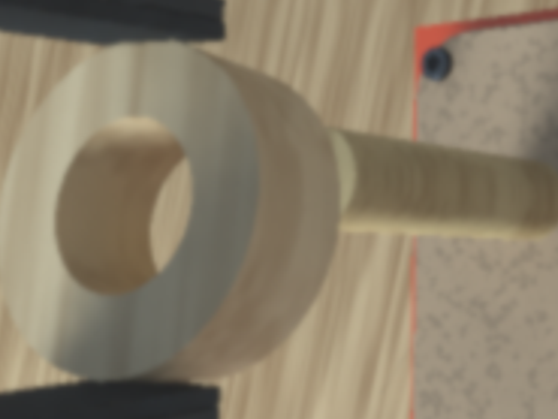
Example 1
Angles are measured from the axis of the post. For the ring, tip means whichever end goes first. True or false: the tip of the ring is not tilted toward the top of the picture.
True
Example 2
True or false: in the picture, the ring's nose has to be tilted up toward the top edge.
True
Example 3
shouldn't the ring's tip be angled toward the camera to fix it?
yes
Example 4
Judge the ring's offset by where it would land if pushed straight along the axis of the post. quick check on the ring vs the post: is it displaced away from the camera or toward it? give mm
toward the camera, 1 mm
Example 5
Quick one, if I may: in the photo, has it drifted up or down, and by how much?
Down, 6 mm
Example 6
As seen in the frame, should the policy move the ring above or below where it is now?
Above
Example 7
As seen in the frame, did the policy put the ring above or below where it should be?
Below
